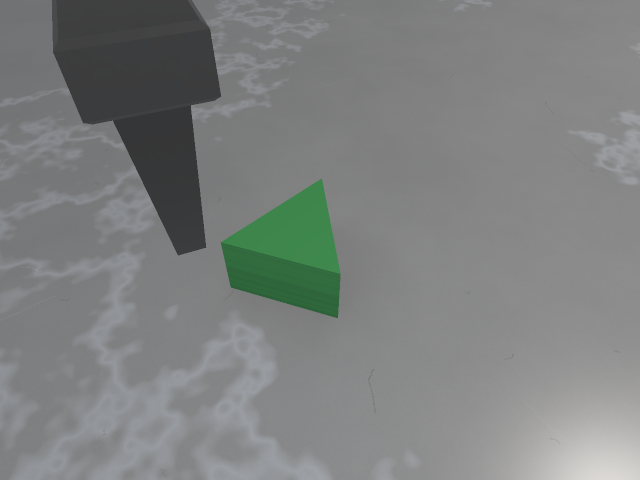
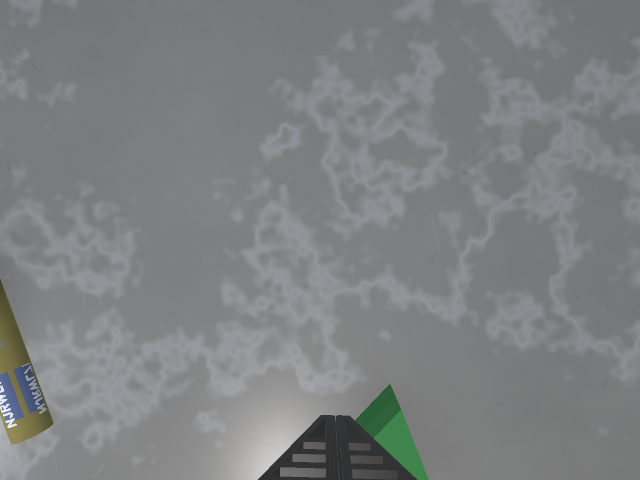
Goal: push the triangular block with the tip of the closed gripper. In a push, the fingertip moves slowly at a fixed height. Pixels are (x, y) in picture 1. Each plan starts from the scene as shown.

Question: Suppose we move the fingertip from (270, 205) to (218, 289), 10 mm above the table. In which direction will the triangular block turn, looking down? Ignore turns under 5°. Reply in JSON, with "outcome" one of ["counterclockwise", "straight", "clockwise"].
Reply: {"outcome": "counterclockwise"}

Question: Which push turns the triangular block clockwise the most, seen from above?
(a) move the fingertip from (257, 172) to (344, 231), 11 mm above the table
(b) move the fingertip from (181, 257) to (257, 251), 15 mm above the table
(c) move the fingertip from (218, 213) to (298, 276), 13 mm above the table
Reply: (a)

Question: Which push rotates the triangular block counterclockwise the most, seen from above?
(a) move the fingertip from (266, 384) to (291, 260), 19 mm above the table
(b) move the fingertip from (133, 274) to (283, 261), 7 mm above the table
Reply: (b)
